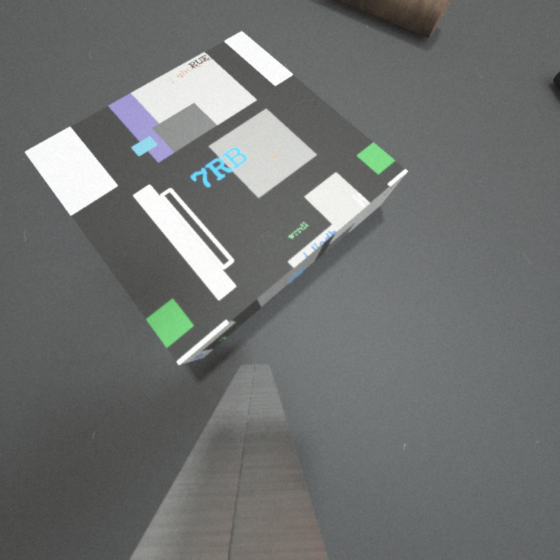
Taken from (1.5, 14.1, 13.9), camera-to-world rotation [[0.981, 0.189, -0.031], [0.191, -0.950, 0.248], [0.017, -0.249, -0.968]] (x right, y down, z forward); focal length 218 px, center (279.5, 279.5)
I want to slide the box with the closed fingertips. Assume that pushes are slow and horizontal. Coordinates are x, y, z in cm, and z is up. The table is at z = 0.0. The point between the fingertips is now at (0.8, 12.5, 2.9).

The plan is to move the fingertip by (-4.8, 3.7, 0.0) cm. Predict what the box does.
It slides, and turns clockwise by about 15° (seen from above).

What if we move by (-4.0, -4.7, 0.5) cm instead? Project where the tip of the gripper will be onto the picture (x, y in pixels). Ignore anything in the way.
(130, 472)

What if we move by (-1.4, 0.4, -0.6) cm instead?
(230, 352)

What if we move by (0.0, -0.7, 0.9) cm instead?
(250, 386)
